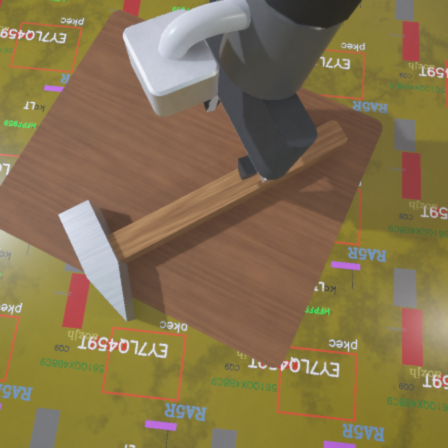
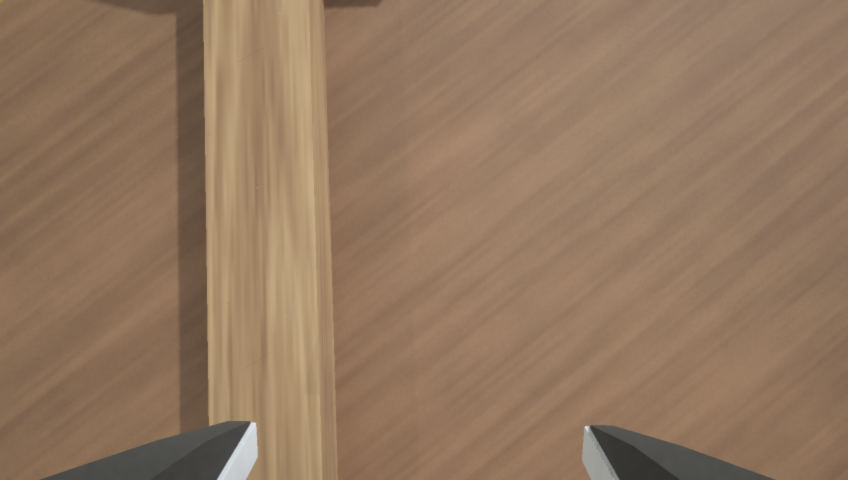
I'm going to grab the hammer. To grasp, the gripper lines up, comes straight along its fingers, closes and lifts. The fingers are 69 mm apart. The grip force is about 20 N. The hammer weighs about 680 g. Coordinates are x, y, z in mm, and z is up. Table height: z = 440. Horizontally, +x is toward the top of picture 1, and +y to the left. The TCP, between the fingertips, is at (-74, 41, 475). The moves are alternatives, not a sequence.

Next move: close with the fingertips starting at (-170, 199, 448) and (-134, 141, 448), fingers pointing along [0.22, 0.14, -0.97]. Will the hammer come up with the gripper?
Yes

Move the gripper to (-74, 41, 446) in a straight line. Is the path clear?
No

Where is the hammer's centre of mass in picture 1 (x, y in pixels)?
(116, 245)
